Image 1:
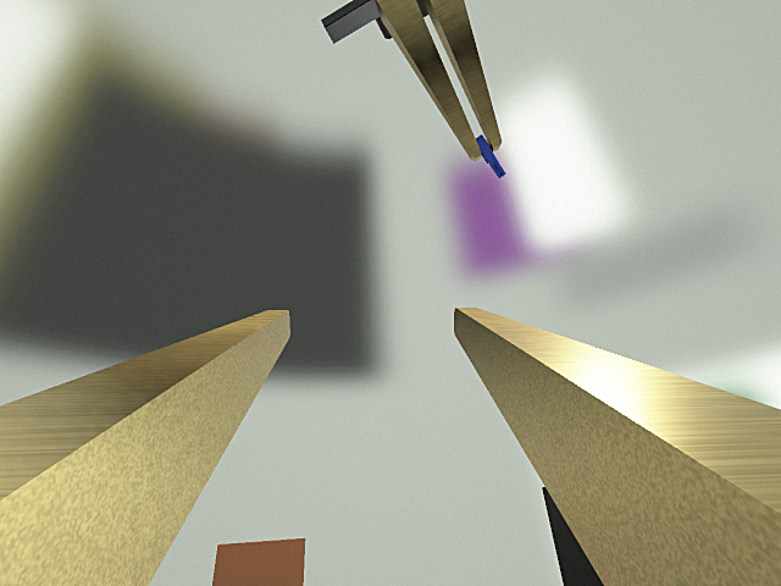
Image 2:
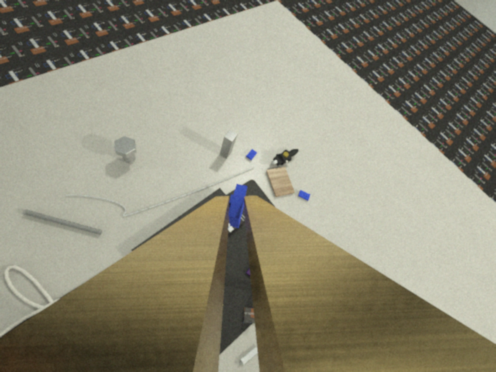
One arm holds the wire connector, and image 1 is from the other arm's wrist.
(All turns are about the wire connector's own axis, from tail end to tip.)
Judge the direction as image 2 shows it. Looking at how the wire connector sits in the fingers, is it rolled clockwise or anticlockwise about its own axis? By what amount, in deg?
15° clockwise

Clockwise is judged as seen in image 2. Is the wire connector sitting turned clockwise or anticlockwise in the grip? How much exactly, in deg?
15° clockwise

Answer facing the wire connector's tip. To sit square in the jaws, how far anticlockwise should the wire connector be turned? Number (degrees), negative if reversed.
-15

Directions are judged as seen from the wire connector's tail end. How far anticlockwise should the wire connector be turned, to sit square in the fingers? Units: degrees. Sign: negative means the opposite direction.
15

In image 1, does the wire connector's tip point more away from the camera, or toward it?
toward
